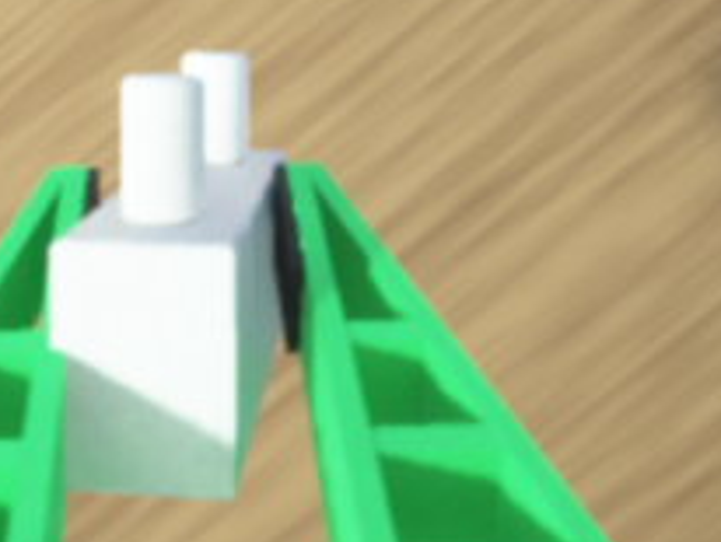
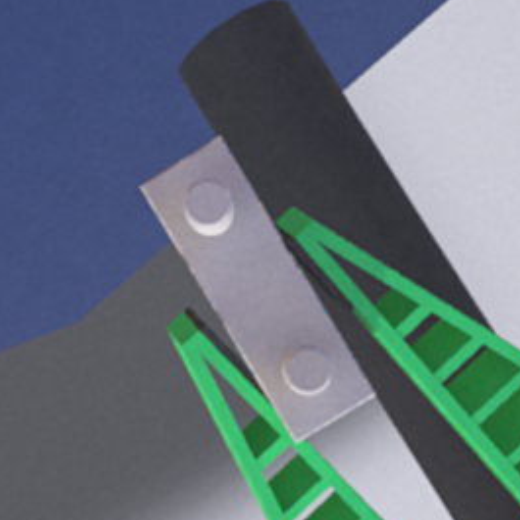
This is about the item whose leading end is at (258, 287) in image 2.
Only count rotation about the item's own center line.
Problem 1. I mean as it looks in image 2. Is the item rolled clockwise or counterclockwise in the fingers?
Clockwise
